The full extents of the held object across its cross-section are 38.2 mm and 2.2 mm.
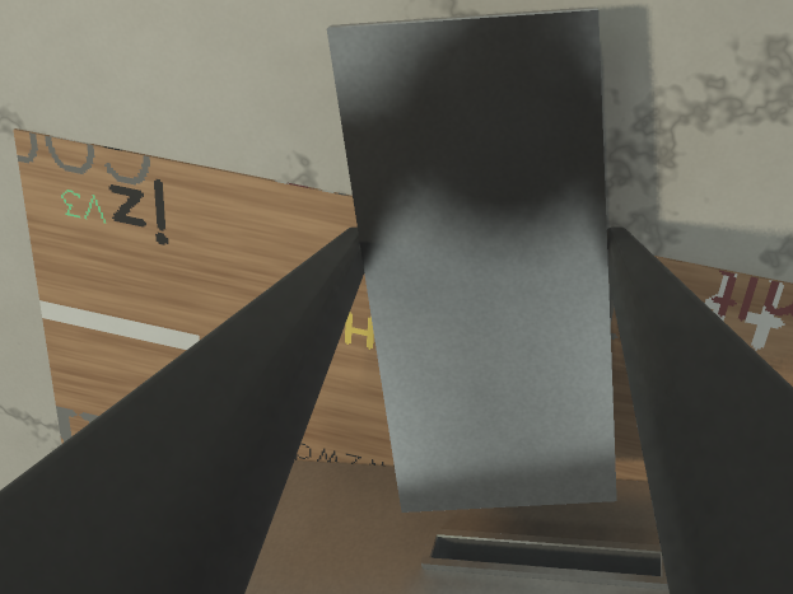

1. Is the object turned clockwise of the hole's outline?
No.

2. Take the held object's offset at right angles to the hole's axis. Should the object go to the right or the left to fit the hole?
It should go to the right.

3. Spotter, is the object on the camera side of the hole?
No

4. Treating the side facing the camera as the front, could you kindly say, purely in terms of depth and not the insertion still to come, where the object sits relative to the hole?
Behind it

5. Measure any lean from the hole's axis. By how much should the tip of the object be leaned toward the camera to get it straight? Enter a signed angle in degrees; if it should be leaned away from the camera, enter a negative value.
-3.3°

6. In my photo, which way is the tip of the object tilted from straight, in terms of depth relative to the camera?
Toward the camera

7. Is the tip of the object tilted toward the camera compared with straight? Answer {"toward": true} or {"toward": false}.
{"toward": true}
